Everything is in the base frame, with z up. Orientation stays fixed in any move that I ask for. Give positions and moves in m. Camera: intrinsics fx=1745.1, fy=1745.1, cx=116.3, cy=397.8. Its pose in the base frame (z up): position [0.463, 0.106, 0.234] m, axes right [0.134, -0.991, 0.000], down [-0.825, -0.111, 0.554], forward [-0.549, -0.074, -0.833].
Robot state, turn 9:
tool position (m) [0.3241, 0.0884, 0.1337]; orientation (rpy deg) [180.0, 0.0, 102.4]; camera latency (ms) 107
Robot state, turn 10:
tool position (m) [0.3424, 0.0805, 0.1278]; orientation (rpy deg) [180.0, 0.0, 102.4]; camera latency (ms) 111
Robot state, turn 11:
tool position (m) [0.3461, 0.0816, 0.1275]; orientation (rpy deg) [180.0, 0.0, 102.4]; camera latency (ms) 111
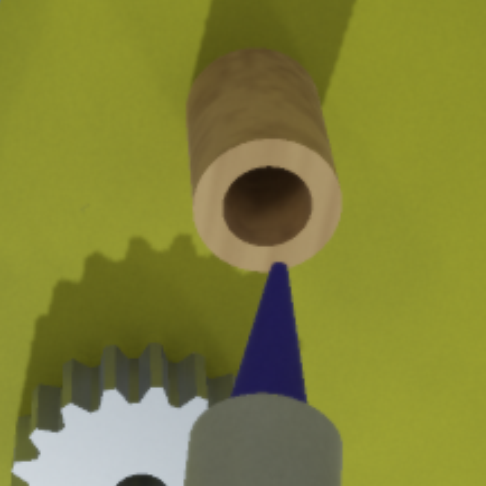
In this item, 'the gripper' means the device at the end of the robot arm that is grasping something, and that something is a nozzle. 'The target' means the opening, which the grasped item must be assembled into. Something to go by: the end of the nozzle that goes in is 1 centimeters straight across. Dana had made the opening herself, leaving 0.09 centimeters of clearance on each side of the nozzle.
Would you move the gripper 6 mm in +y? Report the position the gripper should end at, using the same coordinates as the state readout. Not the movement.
[0.3461, 0.0876, 0.1275]

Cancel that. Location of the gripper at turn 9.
[0.3241, 0.0884, 0.1337]

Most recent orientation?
[180.0, 0.0, 102.4]
